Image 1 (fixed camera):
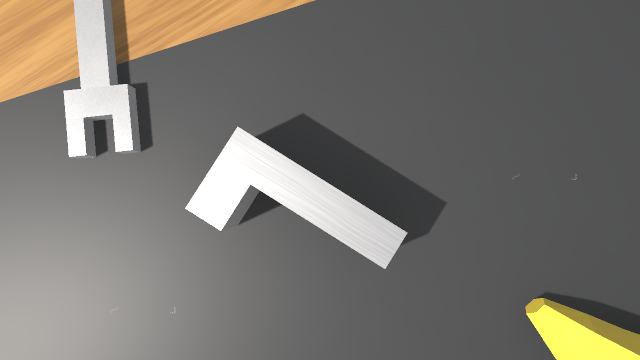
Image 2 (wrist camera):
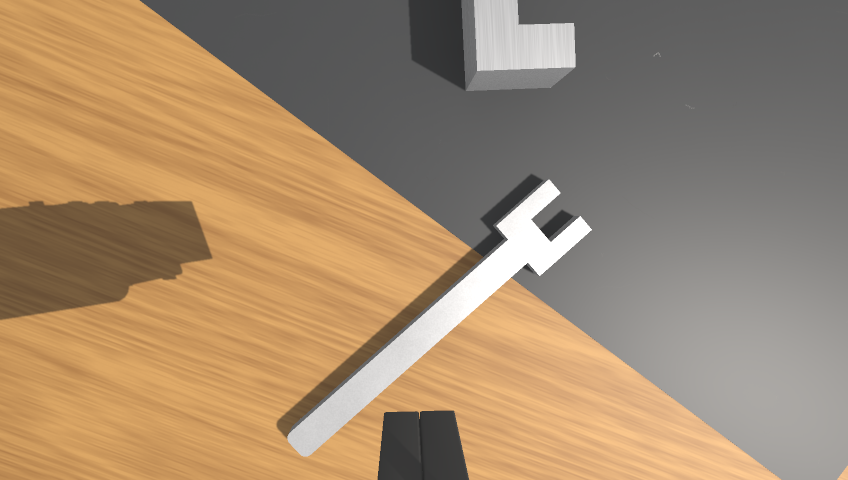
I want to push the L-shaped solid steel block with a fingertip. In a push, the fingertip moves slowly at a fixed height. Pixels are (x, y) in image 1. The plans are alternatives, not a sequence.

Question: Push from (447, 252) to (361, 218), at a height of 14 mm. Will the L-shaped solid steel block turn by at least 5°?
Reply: No.

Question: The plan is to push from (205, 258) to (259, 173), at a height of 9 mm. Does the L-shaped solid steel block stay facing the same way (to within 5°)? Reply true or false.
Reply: false

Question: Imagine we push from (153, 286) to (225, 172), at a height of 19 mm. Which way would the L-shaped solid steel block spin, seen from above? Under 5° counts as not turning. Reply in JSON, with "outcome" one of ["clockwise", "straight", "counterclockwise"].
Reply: {"outcome": "clockwise"}

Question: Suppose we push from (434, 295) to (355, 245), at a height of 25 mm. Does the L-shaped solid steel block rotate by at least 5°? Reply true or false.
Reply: false

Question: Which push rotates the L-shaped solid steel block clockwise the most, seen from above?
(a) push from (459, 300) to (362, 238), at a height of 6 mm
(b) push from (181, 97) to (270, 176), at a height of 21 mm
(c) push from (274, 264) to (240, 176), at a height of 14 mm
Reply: (c)
